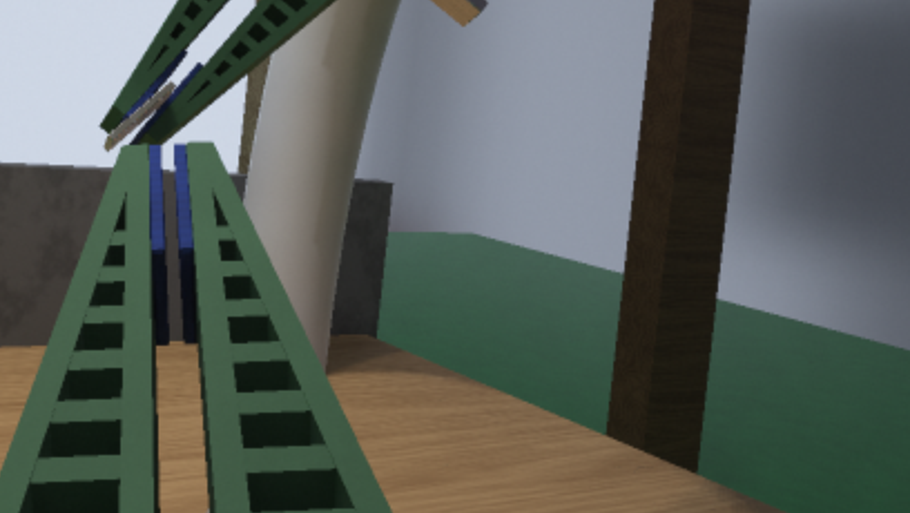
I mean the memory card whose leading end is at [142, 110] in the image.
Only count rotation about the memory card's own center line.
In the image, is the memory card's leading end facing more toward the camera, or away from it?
Toward

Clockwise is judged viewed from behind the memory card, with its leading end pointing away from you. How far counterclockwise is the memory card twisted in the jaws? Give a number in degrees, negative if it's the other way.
8.4
